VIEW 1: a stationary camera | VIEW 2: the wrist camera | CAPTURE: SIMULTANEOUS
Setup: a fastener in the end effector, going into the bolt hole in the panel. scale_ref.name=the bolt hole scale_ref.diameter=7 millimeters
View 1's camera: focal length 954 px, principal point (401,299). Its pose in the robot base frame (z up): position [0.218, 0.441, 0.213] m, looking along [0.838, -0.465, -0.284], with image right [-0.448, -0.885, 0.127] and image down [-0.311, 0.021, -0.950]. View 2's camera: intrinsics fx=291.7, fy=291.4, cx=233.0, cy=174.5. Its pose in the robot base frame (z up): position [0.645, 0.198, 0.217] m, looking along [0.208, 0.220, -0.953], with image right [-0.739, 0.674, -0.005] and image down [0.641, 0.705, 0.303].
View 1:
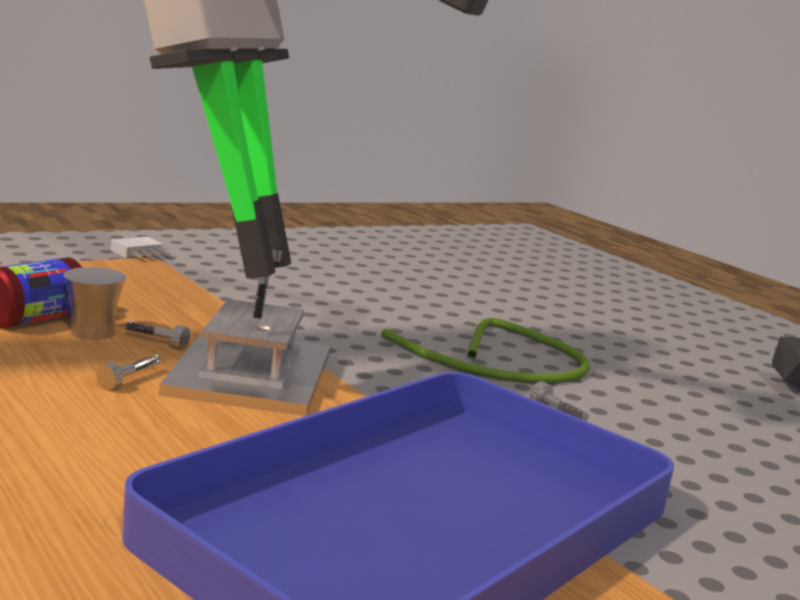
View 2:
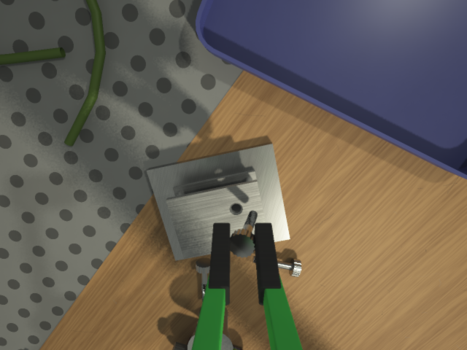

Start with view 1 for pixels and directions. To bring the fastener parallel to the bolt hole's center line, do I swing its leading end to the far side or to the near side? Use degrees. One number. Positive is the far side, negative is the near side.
12.0
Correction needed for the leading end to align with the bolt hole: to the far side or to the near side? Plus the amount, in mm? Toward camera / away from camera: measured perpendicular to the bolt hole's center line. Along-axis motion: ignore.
far side, 10.6 mm
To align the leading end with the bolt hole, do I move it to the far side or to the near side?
far side
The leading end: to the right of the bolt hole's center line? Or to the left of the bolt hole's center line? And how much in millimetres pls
left, 3.9 mm
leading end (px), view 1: (257,318)
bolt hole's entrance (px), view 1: (263,328)
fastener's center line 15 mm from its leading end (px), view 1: (261,291)
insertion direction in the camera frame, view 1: [-0.13, 0.95, 0.28]
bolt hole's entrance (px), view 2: (236,209)
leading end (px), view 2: (253,214)
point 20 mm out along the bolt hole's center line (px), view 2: (236,222)
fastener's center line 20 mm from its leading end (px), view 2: (247,228)
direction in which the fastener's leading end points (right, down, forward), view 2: [0.23, -0.30, 0.93]
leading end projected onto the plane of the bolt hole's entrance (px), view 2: (252,208)
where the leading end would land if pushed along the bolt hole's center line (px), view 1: (255,334)
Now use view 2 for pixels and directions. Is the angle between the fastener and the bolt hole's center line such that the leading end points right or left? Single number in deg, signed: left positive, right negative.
-12.7
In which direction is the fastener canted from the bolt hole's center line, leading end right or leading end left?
right
